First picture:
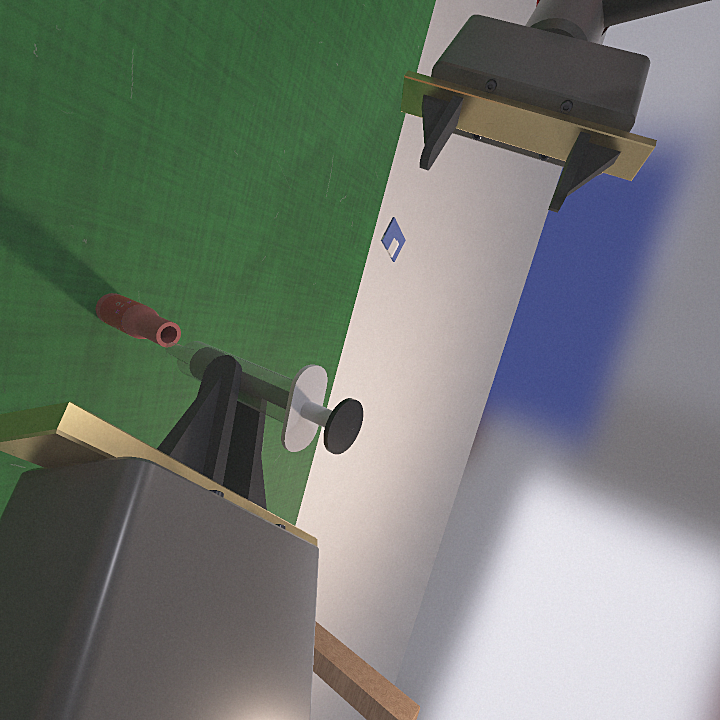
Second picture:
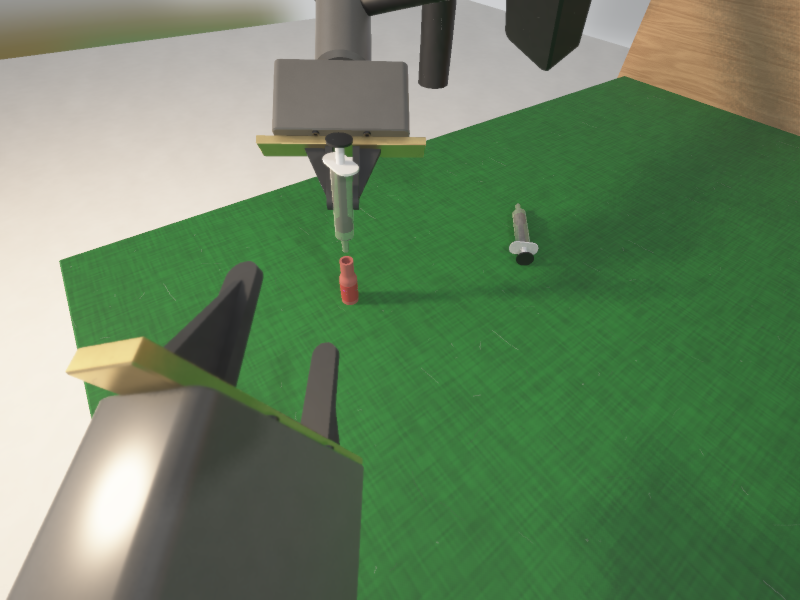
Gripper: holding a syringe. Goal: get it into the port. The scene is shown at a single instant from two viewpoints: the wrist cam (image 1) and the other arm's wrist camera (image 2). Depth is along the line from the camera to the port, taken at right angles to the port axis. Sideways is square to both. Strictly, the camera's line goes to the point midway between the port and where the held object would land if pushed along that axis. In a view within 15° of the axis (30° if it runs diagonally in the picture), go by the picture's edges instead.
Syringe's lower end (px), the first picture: (170, 348)
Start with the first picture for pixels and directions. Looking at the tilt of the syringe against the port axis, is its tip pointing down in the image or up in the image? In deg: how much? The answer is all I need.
1.1° down
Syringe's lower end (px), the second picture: (345, 250)
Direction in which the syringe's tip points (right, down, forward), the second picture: [-0.07, 0.64, 0.76]
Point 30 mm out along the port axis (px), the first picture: (216, 356)
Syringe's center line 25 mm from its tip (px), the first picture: (210, 365)
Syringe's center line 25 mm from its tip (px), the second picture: (344, 224)
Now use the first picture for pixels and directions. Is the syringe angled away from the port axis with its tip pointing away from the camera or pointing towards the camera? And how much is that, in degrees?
1.7° away
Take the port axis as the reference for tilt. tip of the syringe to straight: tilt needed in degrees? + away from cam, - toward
-1.7°
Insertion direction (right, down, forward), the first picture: [-0.81, -0.30, 0.51]
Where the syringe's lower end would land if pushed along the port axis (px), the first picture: (161, 343)
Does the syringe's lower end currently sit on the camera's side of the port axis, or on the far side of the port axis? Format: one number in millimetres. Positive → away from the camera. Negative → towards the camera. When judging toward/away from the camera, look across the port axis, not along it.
-1
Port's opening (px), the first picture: (168, 334)
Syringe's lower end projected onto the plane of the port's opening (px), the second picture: (346, 256)
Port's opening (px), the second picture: (346, 260)
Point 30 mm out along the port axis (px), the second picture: (343, 229)
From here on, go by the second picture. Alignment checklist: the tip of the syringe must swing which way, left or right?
right
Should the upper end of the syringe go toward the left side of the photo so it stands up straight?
Yes
